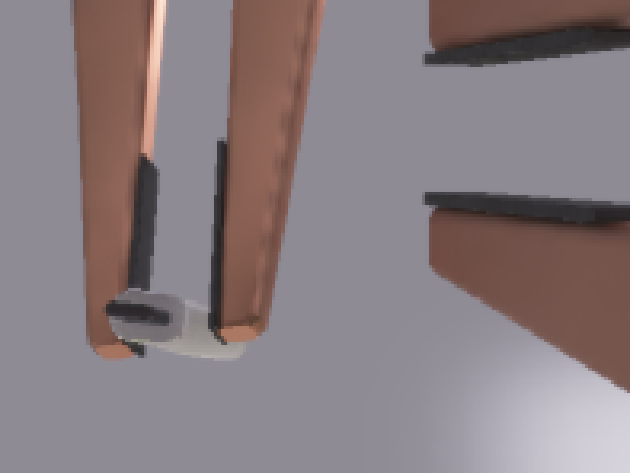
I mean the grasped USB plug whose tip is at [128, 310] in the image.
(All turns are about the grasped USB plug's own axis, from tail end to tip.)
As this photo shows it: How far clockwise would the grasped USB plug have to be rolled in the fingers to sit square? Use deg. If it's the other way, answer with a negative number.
-14.1
